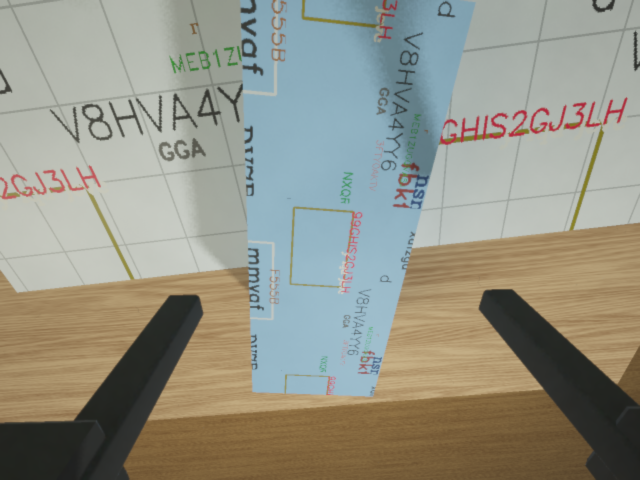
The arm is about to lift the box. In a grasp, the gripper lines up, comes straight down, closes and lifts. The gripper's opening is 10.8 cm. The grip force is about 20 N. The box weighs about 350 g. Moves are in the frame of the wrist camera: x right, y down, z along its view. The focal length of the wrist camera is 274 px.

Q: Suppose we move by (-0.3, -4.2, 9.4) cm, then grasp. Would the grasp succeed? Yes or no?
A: Yes
